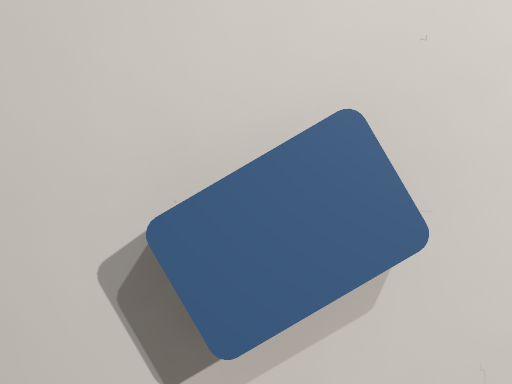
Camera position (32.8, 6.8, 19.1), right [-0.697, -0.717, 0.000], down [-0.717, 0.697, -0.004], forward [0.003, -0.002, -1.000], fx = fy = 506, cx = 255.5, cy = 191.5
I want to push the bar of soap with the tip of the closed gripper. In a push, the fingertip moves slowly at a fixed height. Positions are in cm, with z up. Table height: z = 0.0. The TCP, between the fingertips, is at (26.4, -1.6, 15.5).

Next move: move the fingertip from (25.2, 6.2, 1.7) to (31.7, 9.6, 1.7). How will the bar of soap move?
It slides, and turns clockwise by about 25° (seen from above).
